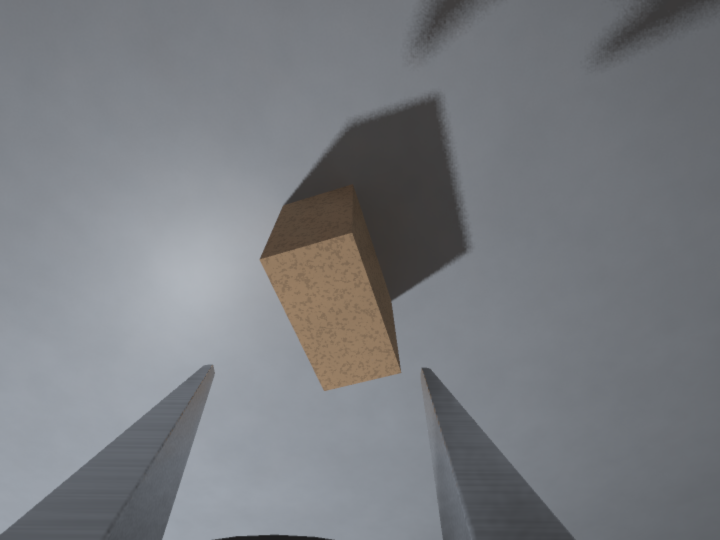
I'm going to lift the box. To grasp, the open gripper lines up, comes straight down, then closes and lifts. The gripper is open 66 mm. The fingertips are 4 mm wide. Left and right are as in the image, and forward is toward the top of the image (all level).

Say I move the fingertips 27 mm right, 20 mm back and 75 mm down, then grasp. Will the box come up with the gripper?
No
